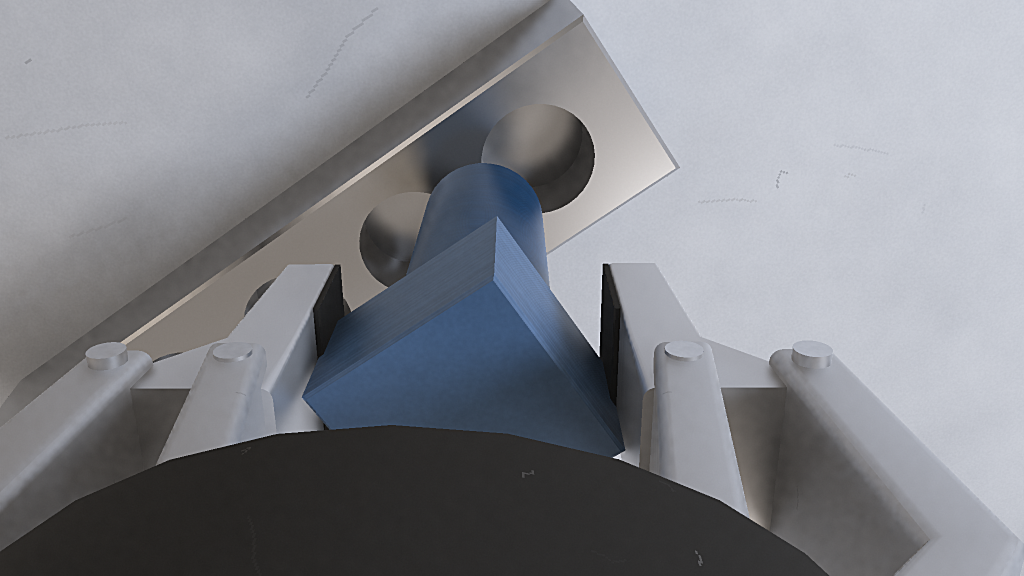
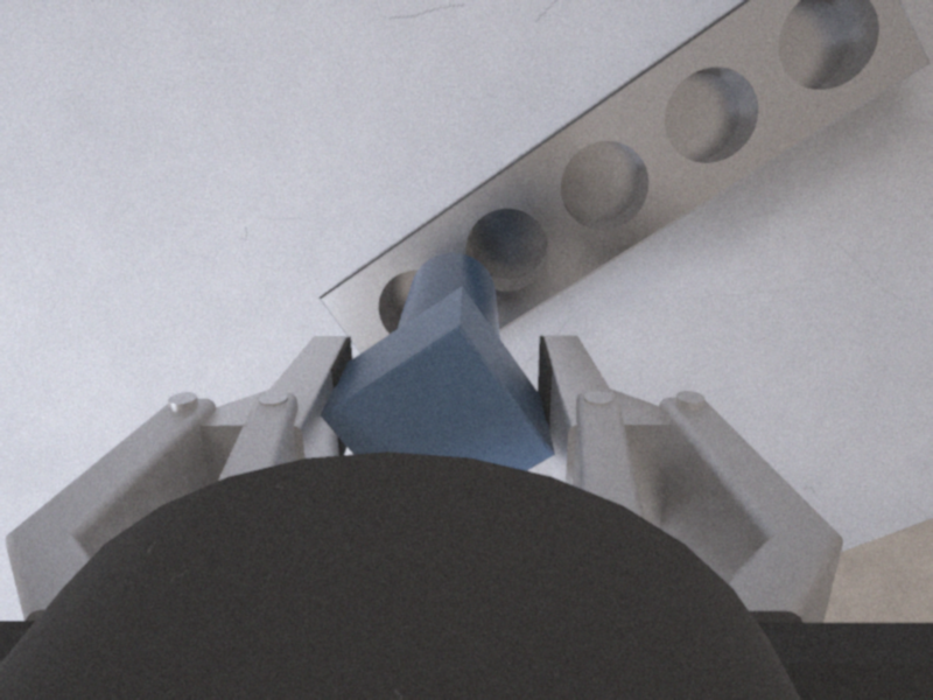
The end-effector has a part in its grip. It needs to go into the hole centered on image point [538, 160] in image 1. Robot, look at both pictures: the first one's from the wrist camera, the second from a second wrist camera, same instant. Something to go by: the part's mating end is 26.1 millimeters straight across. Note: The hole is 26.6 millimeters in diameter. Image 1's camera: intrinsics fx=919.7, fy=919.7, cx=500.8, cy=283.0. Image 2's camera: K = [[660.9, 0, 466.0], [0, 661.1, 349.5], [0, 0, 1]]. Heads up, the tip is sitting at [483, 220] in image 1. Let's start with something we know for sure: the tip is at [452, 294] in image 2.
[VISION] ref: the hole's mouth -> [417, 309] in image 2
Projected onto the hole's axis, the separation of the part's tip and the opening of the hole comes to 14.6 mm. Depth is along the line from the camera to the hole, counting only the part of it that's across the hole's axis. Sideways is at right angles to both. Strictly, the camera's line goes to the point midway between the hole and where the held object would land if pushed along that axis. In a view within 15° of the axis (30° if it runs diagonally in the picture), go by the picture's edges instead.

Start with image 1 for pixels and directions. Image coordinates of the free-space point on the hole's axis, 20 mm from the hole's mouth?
[549, 188]
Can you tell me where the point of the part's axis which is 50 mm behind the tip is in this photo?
[475, 310]
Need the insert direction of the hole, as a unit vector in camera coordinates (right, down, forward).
[-0.08, -0.43, 0.90]
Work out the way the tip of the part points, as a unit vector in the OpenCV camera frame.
[0.01, -0.37, 0.93]
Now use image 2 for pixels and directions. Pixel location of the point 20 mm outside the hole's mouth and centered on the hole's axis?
[406, 326]
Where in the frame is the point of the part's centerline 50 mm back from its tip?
[446, 356]
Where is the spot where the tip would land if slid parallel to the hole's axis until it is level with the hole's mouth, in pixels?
[458, 284]
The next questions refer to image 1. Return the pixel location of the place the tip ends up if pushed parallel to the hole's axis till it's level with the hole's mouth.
[480, 197]
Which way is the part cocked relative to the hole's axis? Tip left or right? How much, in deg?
right, 4.0°
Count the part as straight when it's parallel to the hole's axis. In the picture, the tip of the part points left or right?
right
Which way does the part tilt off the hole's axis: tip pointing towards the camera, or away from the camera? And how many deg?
away, 4.7°
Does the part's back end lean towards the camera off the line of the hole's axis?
yes
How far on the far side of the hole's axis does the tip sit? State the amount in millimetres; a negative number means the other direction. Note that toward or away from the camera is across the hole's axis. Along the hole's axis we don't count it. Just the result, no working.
5.3
